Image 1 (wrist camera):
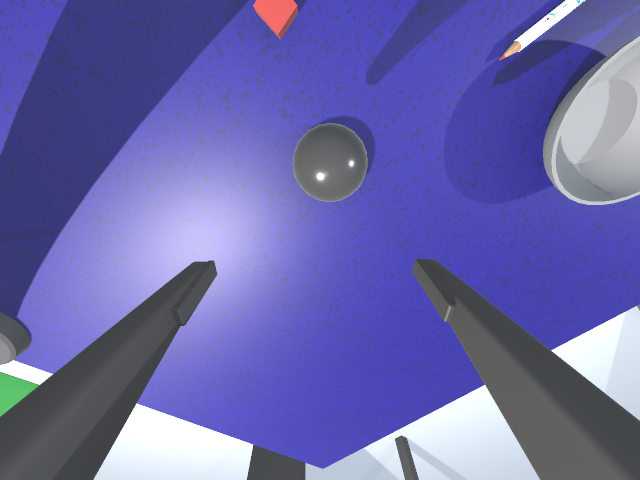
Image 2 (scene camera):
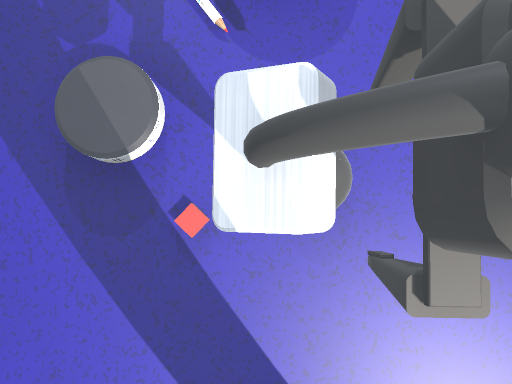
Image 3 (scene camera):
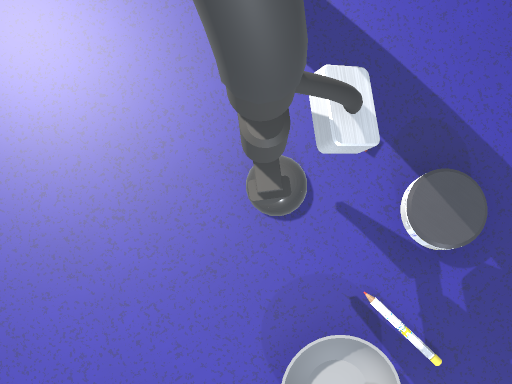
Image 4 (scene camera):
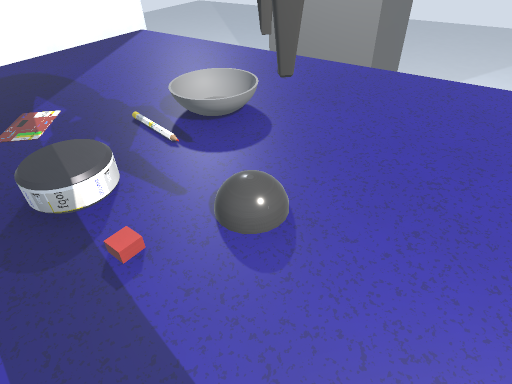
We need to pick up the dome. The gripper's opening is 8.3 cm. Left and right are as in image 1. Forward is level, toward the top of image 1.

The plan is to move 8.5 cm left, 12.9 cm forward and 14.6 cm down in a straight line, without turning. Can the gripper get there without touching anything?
No
